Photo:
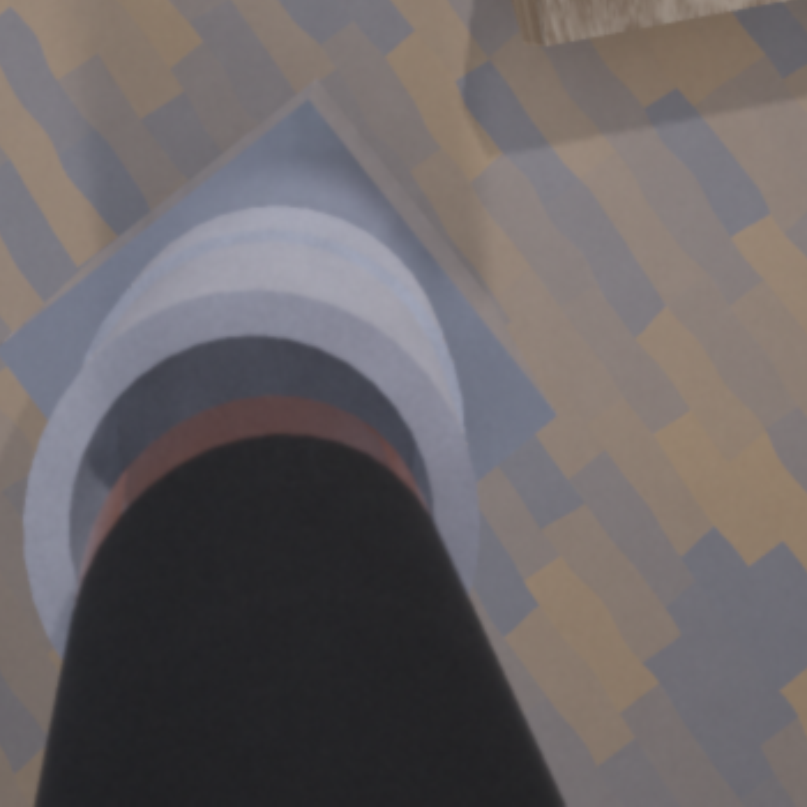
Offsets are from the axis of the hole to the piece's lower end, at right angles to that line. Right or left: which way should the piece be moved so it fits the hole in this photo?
left
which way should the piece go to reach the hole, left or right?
left
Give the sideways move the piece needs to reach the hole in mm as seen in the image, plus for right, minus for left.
-1.9 mm
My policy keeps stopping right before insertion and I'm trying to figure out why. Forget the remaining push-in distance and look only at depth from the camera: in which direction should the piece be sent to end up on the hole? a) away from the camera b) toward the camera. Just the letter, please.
b
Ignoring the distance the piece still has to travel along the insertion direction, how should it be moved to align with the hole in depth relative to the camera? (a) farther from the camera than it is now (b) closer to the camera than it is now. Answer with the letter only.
b
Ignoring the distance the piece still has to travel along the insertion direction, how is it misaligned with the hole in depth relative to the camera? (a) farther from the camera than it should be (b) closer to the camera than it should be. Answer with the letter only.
a
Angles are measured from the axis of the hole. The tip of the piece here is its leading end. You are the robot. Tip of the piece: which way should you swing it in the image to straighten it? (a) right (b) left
a
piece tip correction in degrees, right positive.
10
